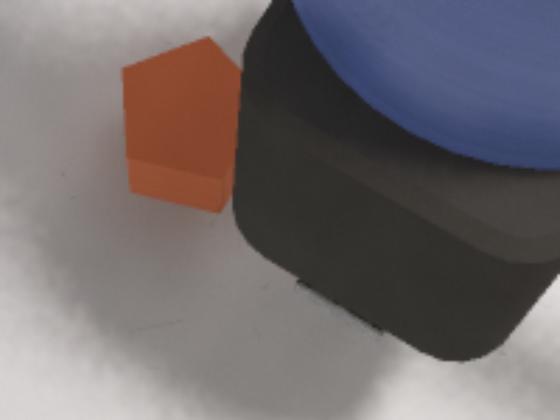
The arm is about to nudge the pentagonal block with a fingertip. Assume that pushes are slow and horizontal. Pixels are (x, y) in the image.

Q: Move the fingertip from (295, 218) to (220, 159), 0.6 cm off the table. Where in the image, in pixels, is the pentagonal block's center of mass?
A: (190, 126)

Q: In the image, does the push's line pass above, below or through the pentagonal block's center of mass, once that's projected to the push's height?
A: Through it

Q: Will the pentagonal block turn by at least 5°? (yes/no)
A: no
